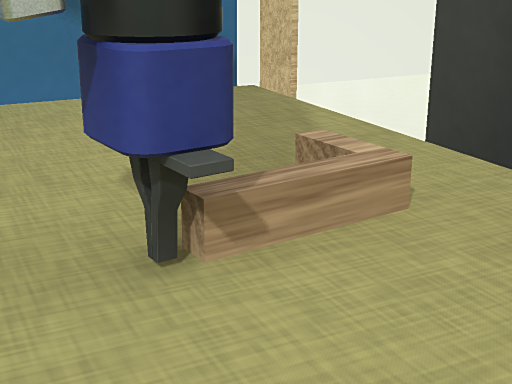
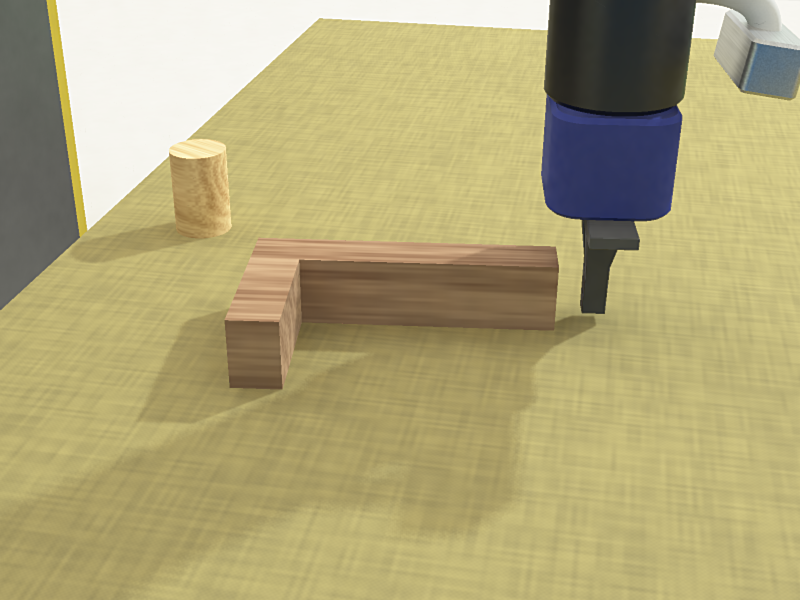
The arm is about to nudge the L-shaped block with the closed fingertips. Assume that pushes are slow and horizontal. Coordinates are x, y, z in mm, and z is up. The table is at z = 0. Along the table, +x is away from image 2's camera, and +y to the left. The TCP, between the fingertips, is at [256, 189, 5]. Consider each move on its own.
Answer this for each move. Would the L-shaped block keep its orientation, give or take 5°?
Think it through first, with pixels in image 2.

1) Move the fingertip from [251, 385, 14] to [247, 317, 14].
Center of mass: [365, 294]
Path: [200, 295] to [337, 299]
The line of the push goes through the center of mass.
That leaves almost no lever to turn it.
Answer: Yes

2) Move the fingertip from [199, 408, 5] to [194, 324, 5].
Center of mass: [365, 294]
Path: [135, 364] to [317, 371]
Looking along the push, its line passes 54 mm right of the center of mass.
Pushing on the right turns it counterclockwise.
Answer: No

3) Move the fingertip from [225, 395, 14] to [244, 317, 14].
Center of mass: [365, 294]
Path: [171, 319] to [337, 302]
The line of the push goes through the center of mass.
That leaves almost no lever to turn it.
Answer: Yes
